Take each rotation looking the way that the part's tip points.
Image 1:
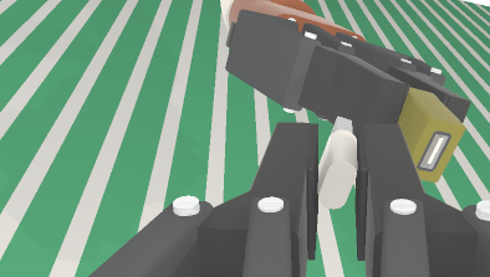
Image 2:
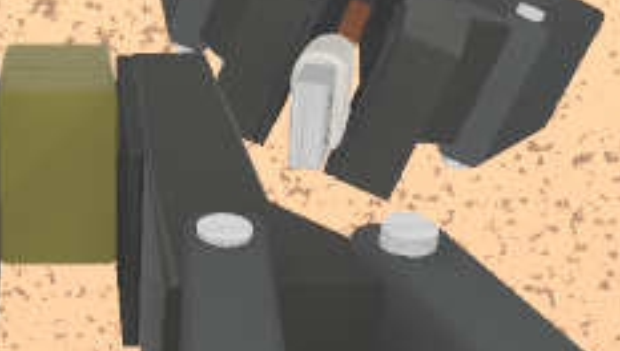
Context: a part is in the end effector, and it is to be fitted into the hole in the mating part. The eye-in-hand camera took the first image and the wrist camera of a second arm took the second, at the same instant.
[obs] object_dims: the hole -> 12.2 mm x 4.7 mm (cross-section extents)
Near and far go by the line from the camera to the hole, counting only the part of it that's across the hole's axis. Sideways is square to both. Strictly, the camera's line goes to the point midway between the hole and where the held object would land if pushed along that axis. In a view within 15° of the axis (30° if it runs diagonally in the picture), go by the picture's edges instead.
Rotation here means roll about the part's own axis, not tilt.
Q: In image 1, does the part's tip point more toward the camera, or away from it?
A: Away
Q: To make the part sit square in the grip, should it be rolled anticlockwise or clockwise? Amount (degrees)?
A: Anticlockwise, 18 degrees
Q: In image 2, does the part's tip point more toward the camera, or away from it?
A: Toward
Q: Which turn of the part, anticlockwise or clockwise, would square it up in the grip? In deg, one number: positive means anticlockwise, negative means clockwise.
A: +18
